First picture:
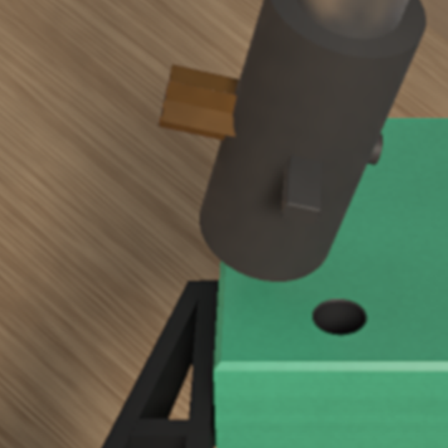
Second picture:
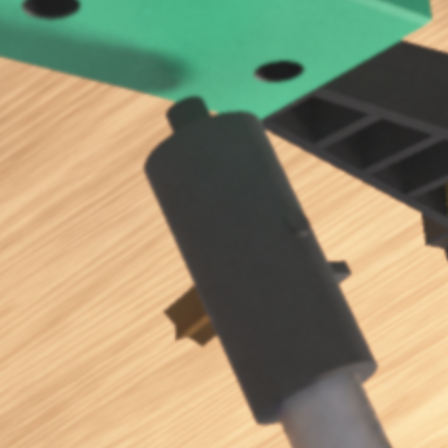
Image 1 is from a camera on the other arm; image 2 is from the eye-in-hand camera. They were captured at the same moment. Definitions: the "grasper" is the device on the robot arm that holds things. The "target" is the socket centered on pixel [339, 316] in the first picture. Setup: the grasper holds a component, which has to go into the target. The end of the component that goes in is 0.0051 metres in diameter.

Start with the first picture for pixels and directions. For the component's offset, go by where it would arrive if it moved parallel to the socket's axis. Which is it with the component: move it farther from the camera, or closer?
Move it closer to the camera, 7.0 mm.
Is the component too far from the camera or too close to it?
Too far from the camera, by 7.0 mm.
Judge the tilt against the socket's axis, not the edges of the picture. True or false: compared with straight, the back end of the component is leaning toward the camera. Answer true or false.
true
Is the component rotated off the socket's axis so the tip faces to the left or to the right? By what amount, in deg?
14° left
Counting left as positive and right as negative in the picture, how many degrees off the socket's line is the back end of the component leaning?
-14°
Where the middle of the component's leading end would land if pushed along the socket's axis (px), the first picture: (254, 274)
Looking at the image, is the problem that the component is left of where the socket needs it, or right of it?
It's left of it.
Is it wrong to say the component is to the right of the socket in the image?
Yes
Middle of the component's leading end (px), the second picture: (184, 107)
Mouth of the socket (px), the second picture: (278, 71)
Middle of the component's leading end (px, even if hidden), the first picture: (254, 258)
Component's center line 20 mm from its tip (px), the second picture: (249, 249)
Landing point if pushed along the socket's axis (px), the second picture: (182, 89)
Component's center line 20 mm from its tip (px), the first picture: (297, 140)
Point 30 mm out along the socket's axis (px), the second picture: (305, 311)
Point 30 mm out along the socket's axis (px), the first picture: (348, 85)
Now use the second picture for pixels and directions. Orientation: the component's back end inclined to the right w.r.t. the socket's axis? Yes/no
Yes
